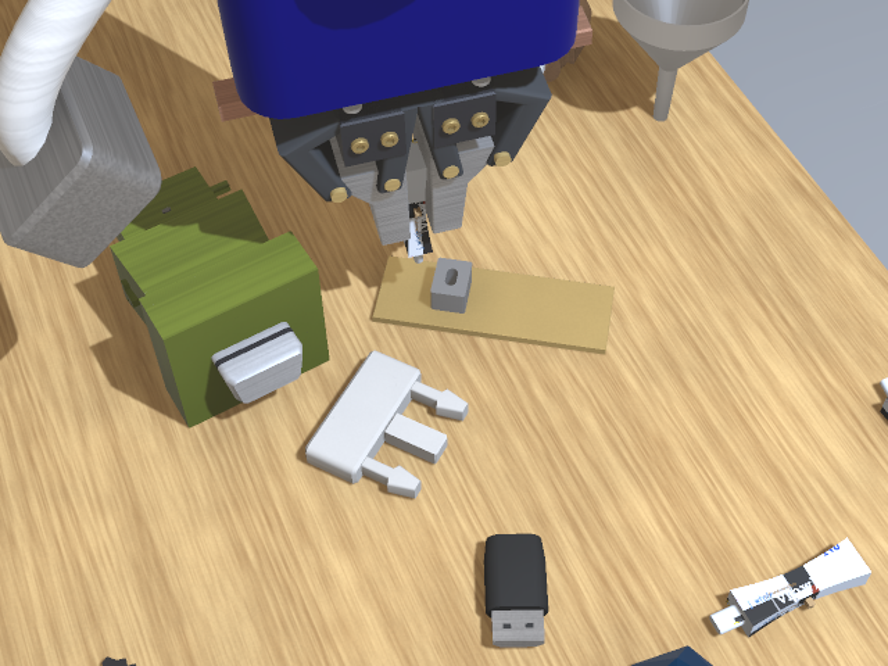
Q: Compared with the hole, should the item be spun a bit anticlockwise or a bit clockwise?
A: clockwise
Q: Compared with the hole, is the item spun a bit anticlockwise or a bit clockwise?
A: anticlockwise
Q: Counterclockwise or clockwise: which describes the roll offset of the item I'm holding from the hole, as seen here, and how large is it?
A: Counterclockwise, 25°.
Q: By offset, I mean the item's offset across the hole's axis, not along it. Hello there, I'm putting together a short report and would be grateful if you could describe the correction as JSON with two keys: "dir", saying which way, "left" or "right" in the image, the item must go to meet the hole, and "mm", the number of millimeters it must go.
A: {"dir": "right", "mm": 10.7}
